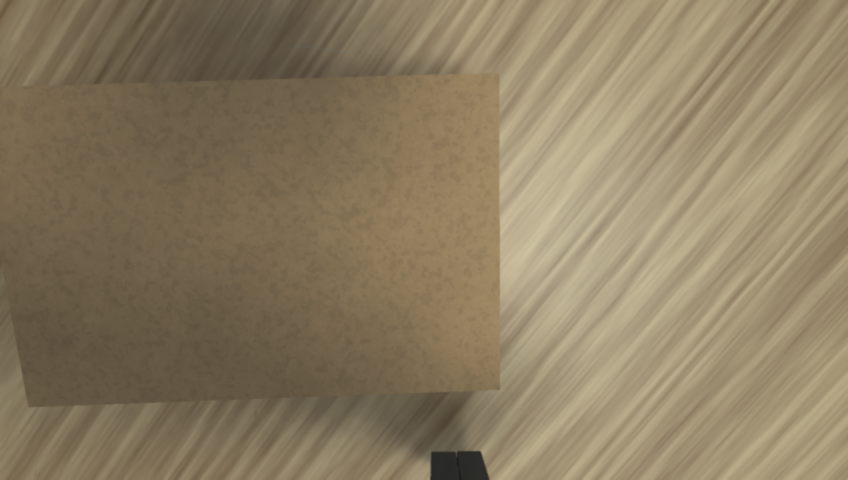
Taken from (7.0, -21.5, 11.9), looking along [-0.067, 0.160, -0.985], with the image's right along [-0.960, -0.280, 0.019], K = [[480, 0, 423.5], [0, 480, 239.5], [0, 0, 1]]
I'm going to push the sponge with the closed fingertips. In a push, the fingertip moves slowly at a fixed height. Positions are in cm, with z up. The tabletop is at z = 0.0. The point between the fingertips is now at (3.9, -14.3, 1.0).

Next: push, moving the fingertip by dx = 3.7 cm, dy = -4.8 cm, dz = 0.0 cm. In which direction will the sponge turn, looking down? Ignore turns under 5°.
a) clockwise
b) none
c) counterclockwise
c
